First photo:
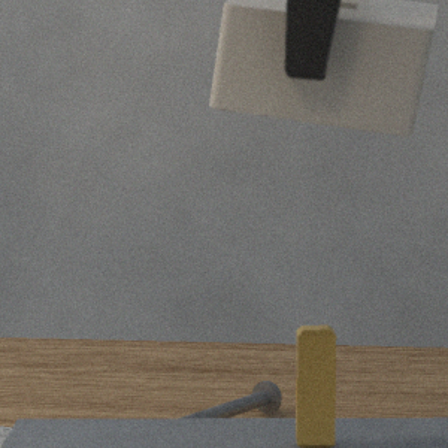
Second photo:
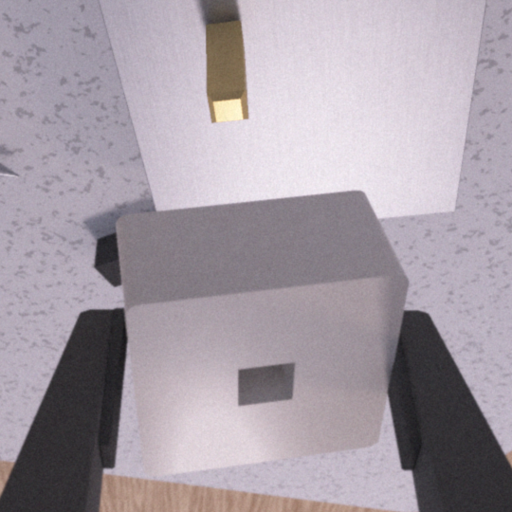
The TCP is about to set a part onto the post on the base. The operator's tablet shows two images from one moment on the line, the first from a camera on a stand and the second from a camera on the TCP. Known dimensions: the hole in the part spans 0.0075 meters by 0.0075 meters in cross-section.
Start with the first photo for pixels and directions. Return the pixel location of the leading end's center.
(317, 104)
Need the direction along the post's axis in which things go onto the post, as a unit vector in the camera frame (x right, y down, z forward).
[0.04, 0.97, 0.23]
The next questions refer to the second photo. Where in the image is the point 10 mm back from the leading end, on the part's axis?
(254, 342)
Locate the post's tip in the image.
(228, 110)
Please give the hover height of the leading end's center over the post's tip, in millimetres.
41
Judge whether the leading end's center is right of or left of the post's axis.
right
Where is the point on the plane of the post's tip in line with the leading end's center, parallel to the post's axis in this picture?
(233, 110)
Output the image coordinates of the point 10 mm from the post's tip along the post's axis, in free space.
(229, 149)
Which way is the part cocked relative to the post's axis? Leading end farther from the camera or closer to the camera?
farther
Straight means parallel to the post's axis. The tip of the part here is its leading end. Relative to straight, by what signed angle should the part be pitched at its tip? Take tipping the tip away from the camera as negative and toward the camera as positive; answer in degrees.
+10°
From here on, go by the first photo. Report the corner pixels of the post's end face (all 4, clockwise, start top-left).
(302, 325), (328, 325), (330, 329), (303, 329)
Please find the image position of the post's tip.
(316, 327)
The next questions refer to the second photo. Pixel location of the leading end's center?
(241, 293)
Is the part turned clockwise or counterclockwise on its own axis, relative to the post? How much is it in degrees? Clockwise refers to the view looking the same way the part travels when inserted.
7° clockwise
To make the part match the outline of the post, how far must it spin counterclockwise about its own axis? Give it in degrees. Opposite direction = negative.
7
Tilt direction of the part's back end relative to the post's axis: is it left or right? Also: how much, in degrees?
9° right
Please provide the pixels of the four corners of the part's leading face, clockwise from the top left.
(114, 214), (367, 187), (344, 357), (134, 383)
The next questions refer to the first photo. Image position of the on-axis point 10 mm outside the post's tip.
(316, 273)
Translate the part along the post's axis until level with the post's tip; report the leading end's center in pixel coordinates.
(315, 328)
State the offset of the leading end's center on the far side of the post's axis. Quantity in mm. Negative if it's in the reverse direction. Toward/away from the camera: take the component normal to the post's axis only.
-1
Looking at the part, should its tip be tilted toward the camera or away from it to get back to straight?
toward
